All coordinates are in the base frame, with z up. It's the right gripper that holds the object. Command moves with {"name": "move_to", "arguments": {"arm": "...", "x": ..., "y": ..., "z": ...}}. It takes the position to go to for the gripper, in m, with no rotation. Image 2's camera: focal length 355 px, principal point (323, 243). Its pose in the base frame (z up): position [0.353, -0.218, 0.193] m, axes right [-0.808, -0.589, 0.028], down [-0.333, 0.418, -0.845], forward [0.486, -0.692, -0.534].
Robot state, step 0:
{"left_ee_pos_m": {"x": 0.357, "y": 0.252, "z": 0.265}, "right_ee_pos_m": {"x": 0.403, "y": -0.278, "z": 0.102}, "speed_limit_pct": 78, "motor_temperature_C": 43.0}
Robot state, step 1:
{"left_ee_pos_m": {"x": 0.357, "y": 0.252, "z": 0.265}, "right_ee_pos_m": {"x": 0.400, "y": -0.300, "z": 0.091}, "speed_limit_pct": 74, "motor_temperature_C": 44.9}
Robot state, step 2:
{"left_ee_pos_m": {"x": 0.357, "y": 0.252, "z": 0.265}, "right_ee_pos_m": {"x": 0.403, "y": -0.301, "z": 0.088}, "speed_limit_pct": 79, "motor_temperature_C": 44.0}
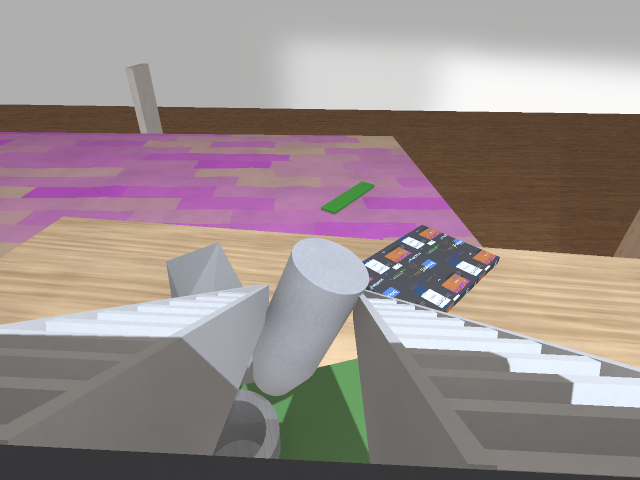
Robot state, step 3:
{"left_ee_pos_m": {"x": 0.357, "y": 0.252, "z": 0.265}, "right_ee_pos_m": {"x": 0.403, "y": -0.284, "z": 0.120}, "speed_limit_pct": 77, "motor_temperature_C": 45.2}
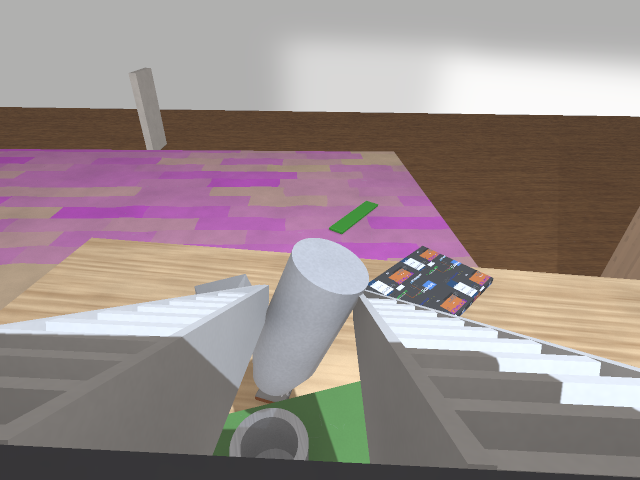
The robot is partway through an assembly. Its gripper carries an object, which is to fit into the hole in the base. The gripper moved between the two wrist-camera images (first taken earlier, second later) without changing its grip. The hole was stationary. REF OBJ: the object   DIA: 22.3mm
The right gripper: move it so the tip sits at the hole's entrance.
{"name": "move_to", "arguments": {"arm": "right", "x": 0.406, "y": -0.282, "z": 0.076}}
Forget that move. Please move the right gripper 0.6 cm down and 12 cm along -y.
{"name": "move_to", "arguments": {"arm": "right", "x": 0.403, "y": -0.404, "z": 0.114}}
